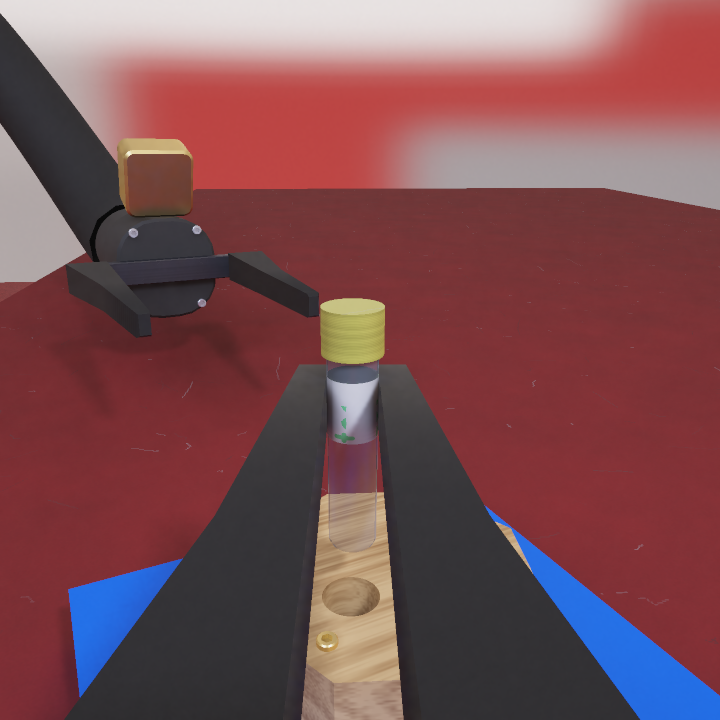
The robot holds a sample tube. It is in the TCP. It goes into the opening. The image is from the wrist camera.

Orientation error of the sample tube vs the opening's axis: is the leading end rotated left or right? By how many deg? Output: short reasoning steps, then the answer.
Leading end at [352, 539]
30 mm back along its center line: [352, 402]
If it were straight, that would be at [352, 402]
The difference has a component of 0.0 px right
At about 5.38 px/mm, that's 0.0 / 5.38 = 0.0 mm
Its upper end leans asin(0.0 / 30) = 0° that way
So: 0°

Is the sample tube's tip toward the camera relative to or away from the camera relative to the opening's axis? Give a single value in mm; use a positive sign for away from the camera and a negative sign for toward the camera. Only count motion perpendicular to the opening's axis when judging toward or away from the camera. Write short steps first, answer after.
Leading end at [352, 539], opening at [351, 595]
Gap along the axis ≈ 11.2 mm
Pushed straight in, it lands at [352, 585]
Its miss has a component of 10.4 px away from the camera
Scale that way ≈ 3.27 px/mm
Offset = 10.4 / 3.27 = 3.2 mm
So: 3.2

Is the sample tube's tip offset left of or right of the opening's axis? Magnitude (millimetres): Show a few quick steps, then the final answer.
Leading end at [352, 539], opening at [351, 595]
Gap along the axis ≈ 11.2 mm
Pushed straight in, it lands at [352, 585]
Its miss has a component of 1.4 px right
Scale that way ≈ 4.88 px/mm
Offset = 1.4 / 4.88 = 0.3 mm
So: Right, 0.3 mm

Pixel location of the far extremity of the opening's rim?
[351, 577]

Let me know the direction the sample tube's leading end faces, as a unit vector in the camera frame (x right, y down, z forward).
[0.00, 0.94, 0.33]
